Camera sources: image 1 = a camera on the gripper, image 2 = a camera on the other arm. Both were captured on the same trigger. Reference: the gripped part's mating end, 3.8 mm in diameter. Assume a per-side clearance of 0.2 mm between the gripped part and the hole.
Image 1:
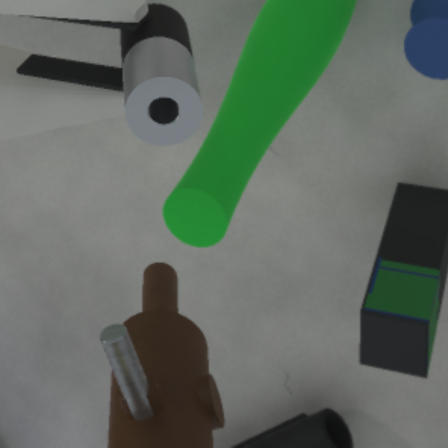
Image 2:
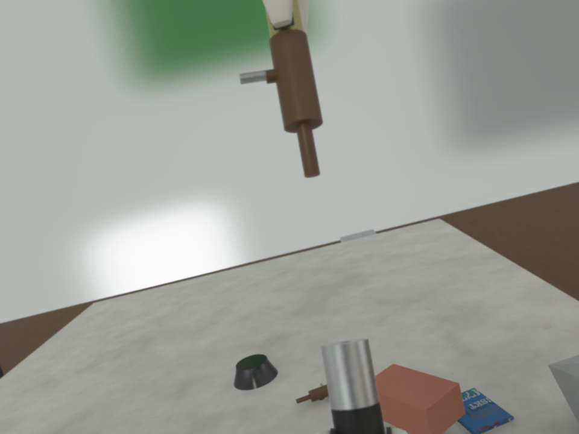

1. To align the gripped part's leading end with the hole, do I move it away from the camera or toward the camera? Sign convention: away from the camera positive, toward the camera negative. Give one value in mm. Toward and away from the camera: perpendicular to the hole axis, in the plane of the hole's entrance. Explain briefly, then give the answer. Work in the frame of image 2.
Image 2: tip at (312, 175), hole at (344, 342)
Image 1: tip at (160, 276), hole at (163, 111)
Let g be the gap along the axis, d the offset away from image 2's camera, and s the offset to the right in image 2
s ≈ -0.7 mm
In image 2 it looks 38.9 mm out along the axis: 1.0 g + 0.06 d = 38.9
In image 1 it looks -2.7 mm across the axis (right is positive): 1.0 d + 0.09 s = -2.7
Solving: g = 39.1 mm, d = -2.6 mm
So: 2.6
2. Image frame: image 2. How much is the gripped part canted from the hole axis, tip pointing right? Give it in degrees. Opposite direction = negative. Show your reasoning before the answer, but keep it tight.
Tip at (312, 175)
30 mm back along its center line: (291, 58)
If it were straight, that would be at (292, 61)
The difference has a component of 1.0 px left
At about 4.04 px/mm, that's 1.0 / 4.04 = 0.2 mm
Its tail end leans asin(0.2 / 30) = 0° that way
So: 0
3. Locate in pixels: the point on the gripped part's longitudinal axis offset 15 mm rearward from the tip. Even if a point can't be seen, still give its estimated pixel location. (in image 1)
(160, 365)
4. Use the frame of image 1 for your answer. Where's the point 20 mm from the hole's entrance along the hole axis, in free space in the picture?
(173, 186)
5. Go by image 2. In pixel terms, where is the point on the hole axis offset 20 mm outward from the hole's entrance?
(329, 255)
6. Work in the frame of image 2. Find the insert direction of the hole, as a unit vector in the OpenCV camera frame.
[0.15, 0.97, -0.20]
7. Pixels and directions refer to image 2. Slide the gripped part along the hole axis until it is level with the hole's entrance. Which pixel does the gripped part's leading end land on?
(341, 343)
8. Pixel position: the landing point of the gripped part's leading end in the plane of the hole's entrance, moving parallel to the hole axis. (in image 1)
(144, 110)
